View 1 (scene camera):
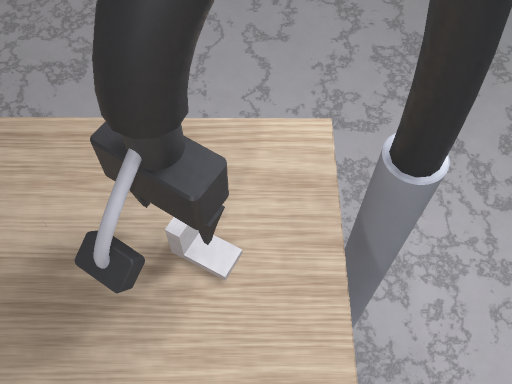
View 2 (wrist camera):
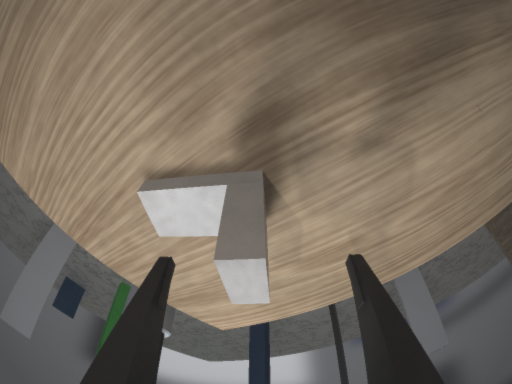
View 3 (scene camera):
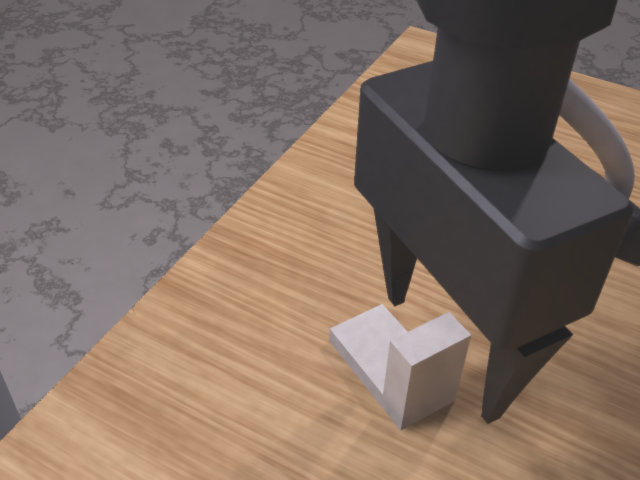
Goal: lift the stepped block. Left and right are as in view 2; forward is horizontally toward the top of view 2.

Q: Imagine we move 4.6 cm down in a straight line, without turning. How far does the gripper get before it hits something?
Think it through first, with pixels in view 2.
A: Path of the gripper's tip: (260, 263) to (259, 199)
Height above the table: 5.1 cm to 0.5 cm
After 4.0 cm, a finger hits the stepped block at (191, 211).
Answer: About 4.0 cm
